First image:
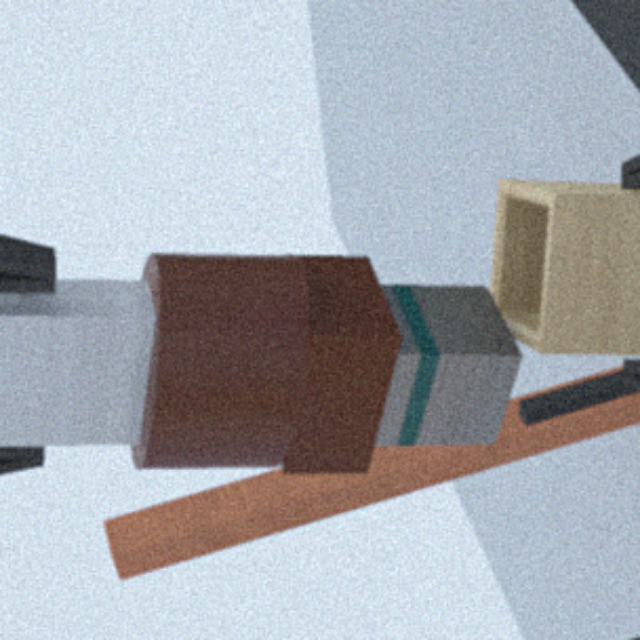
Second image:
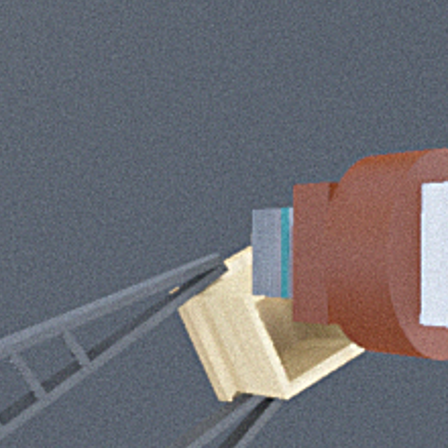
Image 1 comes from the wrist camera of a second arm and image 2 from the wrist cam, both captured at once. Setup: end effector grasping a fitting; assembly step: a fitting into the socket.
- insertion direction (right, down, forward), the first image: [0.98, 0.02, 0.20]

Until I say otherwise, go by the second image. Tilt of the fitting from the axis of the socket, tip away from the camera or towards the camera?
away
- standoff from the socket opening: 2 mm
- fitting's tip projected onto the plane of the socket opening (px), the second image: (280, 253)
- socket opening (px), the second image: (308, 322)
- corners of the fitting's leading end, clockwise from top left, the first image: (489, 289), (523, 355), (496, 440), (465, 372)
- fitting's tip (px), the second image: (287, 252)
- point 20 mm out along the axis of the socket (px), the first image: (358, 258)
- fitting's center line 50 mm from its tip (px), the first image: (81, 363)

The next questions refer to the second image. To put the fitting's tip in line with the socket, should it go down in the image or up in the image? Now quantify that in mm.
down, 11 mm

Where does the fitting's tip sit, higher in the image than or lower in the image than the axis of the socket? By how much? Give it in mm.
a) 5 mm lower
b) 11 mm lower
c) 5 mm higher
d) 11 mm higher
d
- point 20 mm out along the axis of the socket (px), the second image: (378, 326)
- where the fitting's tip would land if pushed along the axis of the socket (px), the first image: (509, 364)

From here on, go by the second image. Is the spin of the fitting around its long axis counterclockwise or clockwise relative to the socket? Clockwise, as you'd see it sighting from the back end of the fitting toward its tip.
clockwise
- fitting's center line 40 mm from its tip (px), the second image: (431, 254)
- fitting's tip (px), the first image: (492, 364)

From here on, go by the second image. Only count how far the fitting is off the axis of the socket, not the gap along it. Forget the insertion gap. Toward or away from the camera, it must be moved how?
Away from the camera

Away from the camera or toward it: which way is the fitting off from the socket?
toward
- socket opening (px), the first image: (518, 262)
